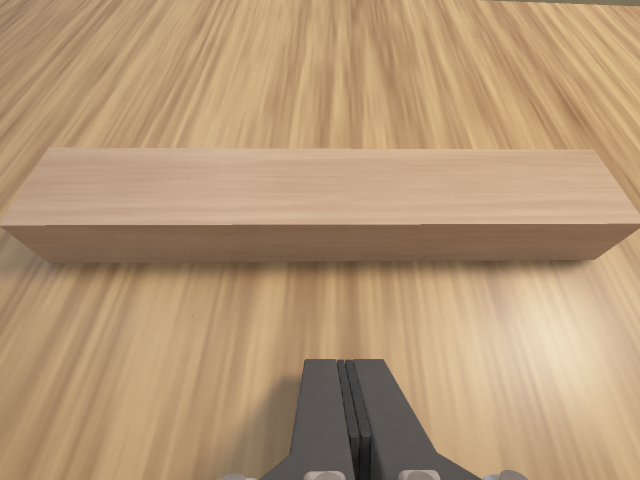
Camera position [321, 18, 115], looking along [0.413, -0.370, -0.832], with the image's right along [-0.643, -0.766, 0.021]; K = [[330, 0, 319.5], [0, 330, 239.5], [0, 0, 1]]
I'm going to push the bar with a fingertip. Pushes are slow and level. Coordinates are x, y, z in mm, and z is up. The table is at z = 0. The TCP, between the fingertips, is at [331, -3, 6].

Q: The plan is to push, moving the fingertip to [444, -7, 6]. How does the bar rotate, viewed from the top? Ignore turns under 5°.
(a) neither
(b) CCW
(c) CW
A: c

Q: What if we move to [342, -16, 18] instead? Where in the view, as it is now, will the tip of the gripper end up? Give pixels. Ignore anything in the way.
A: [353, 314]
